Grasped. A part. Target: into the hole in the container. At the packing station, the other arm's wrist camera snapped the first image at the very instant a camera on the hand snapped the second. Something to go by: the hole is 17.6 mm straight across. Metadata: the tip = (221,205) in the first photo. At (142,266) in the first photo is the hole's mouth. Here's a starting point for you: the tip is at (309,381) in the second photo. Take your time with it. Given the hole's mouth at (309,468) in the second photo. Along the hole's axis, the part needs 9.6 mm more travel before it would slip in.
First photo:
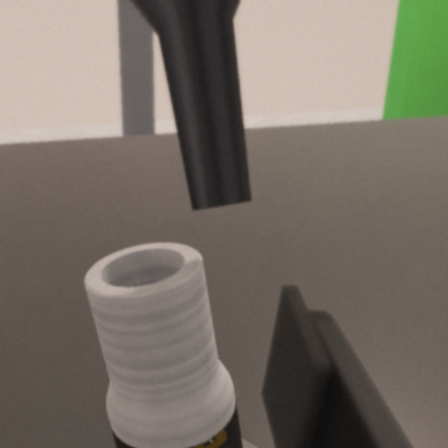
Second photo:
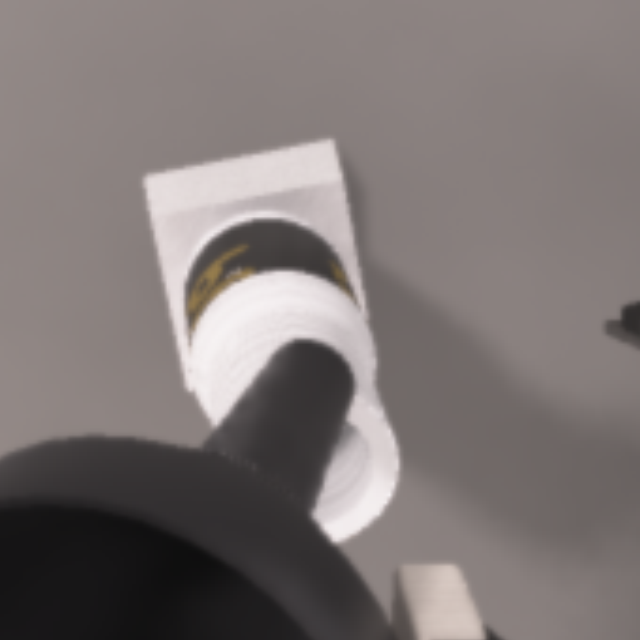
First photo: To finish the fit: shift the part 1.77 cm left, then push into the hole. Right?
No. Tilt the part's back end 20° to the near side, pivoting on its tip. Then make that move, and guide it straight in.
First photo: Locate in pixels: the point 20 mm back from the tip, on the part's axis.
(206,102)
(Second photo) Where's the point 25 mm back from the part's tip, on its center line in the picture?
(258,476)
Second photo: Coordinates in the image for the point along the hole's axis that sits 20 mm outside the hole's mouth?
(329,551)
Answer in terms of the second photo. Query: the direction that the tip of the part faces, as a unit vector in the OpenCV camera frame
[0.35, -0.24, 0.91]
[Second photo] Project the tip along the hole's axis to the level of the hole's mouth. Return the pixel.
(300,349)
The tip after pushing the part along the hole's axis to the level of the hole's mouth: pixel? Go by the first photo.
(227,250)
